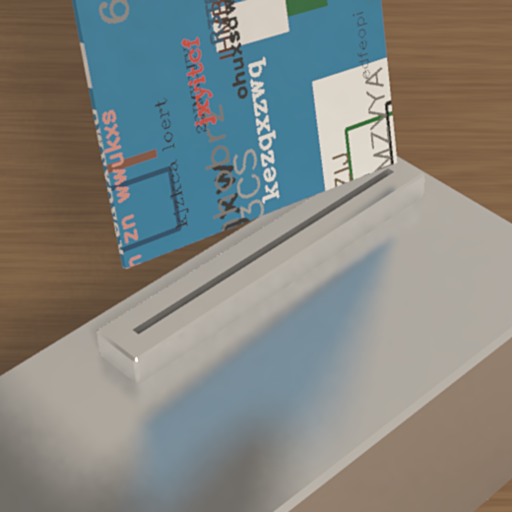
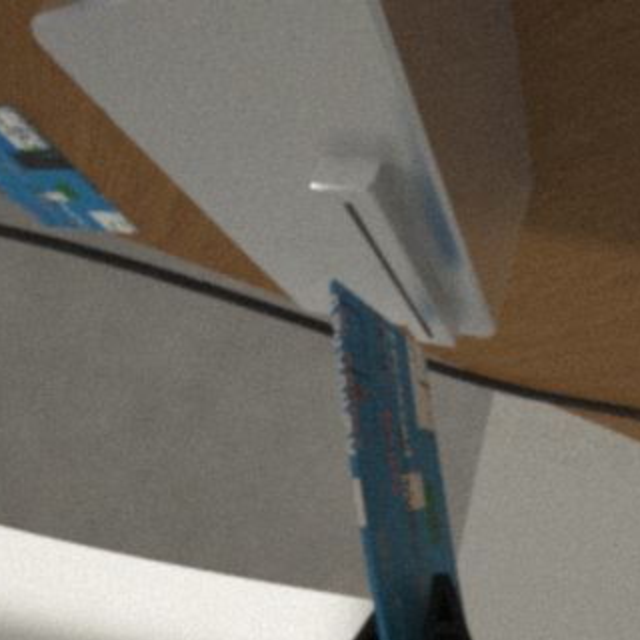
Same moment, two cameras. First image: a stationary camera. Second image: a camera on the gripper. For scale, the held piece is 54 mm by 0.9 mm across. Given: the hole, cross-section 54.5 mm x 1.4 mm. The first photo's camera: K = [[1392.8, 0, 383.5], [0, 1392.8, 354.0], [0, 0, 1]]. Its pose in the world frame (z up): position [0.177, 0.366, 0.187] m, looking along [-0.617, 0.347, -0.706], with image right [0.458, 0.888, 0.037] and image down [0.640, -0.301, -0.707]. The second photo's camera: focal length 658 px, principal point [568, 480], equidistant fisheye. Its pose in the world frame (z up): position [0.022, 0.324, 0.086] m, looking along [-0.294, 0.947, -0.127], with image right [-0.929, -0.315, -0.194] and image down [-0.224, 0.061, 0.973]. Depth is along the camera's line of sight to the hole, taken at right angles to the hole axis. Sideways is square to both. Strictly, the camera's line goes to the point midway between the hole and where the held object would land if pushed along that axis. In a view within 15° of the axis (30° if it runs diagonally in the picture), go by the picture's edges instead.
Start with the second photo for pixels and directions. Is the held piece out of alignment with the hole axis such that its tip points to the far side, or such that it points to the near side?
near side

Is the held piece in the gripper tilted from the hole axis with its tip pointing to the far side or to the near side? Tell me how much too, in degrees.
near side, 2 deg

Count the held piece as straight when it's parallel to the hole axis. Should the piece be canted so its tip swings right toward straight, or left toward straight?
Right

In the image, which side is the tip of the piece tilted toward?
Left

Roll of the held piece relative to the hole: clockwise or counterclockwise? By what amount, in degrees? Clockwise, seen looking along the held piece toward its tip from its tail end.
clockwise, 1 deg

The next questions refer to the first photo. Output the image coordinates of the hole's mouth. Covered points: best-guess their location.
[271, 245]

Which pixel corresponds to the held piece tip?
[270, 211]

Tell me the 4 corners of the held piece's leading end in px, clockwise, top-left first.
[130, 265], [387, 164], [391, 165], [134, 266]

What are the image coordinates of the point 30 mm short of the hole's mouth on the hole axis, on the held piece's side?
[267, 81]

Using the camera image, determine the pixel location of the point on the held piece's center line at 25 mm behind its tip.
[247, 47]

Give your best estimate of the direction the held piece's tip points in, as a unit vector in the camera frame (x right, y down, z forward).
[0.10, 0.90, 0.41]

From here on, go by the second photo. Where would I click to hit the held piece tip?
[387, 321]

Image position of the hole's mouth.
[398, 285]

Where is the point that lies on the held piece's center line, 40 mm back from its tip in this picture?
[421, 561]

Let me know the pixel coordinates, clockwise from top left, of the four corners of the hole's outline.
[344, 206], [353, 206], [434, 337], [428, 336]

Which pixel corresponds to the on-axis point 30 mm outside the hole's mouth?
[352, 457]

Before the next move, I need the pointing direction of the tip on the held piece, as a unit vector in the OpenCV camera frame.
[-0.15, -0.99, -0.03]

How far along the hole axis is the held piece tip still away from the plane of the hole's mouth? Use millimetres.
6.8 mm

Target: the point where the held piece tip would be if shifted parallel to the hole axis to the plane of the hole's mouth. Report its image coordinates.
[398, 284]

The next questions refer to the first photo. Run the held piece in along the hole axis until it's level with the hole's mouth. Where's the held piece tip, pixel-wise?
[271, 245]

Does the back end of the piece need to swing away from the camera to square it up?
No

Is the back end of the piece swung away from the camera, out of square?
Yes
